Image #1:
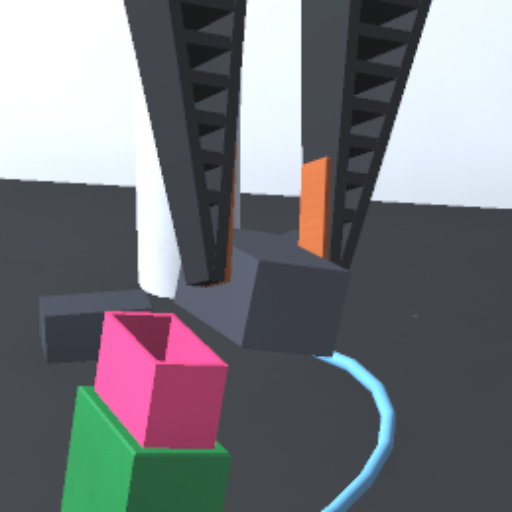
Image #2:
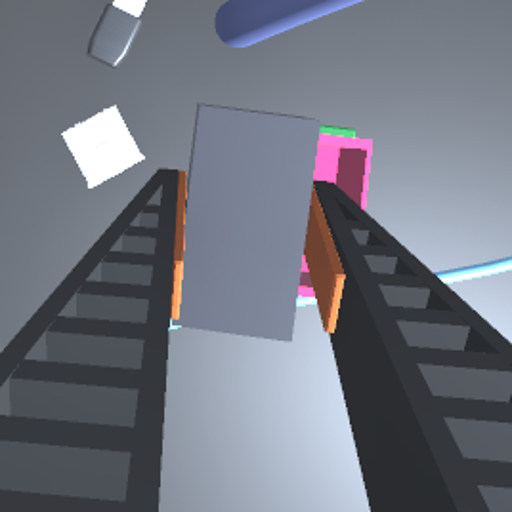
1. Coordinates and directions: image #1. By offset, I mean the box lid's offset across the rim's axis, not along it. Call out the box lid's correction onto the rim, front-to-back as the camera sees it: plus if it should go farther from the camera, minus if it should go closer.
-9 mm
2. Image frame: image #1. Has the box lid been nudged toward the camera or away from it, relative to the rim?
Away from it
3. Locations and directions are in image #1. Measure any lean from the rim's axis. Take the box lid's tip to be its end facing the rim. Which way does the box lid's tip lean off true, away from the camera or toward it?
Toward
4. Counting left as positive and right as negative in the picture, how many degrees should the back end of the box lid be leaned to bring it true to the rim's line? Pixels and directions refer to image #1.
2°
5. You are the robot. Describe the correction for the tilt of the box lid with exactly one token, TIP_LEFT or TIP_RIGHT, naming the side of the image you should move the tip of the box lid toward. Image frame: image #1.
TIP_RIGHT
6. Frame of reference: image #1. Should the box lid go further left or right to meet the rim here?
left
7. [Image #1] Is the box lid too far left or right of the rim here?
right
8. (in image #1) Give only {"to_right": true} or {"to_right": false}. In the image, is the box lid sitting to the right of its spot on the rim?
{"to_right": true}
